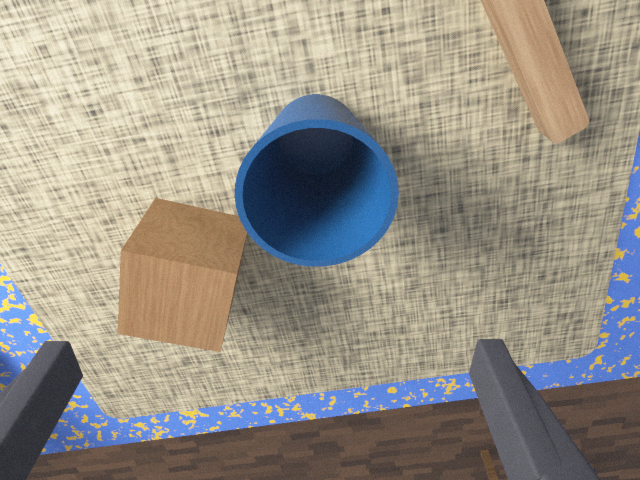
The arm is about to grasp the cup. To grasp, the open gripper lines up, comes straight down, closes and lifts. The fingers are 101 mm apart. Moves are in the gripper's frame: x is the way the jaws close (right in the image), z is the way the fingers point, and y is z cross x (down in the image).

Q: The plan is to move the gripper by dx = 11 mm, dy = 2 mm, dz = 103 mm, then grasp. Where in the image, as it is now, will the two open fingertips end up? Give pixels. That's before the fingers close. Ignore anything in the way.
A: (204, 190) and (427, 190)

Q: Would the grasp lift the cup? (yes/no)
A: yes

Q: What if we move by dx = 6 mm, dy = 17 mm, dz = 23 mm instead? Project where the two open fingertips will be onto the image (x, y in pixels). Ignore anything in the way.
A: (142, 340) and (458, 339)

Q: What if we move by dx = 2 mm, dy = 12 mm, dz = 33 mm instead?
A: (137, 309) and (442, 308)
